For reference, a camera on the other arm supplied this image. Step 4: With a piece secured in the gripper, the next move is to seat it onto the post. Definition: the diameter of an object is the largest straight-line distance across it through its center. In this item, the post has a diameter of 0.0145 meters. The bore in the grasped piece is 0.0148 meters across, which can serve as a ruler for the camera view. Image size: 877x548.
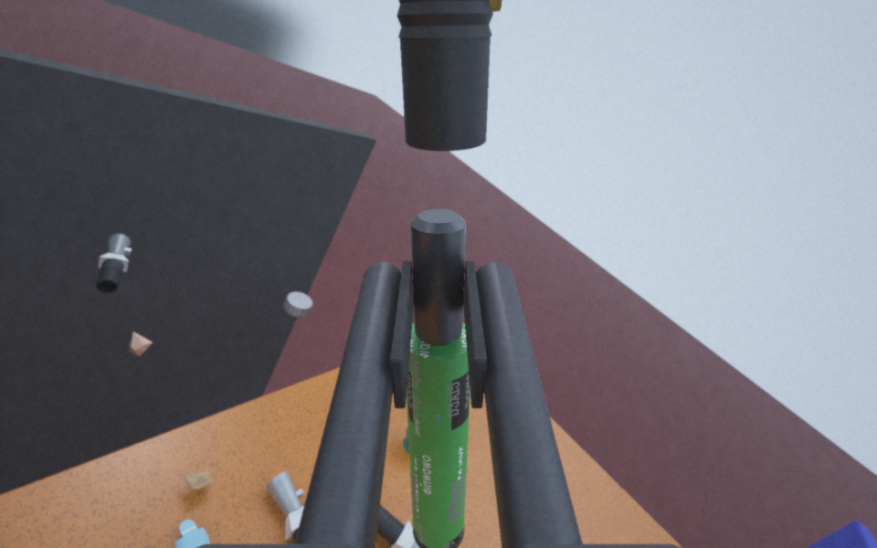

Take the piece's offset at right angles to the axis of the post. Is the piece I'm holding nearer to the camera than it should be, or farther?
It's nearer than it should be.
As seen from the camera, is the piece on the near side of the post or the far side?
near
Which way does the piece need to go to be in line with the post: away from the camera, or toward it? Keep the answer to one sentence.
It needs to go away from the camera.
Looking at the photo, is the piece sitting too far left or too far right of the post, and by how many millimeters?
Too far right, 1.7 mm
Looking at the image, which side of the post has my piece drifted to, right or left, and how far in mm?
Right, 1.7 mm
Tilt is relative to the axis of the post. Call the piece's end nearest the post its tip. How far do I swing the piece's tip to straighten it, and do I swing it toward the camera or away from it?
2°, toward the camera
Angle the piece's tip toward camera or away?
toward
